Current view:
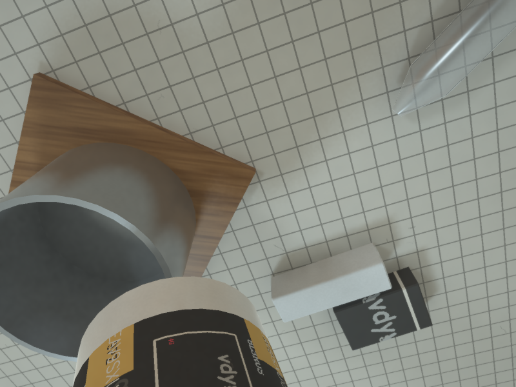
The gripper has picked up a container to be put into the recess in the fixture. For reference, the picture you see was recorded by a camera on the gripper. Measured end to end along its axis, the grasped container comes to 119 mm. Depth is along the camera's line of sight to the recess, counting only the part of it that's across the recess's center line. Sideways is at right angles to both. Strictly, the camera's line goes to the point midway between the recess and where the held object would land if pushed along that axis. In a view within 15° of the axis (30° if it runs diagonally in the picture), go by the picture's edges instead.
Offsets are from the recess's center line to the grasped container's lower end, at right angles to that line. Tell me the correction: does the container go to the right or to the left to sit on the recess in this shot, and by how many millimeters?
To the left, 38.1 millimeters

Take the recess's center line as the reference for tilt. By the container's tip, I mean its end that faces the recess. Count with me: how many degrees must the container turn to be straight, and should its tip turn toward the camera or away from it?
8 degrees, toward the camera.

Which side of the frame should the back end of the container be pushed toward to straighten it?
Left

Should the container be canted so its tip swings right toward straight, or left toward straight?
Right

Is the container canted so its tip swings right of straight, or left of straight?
Left
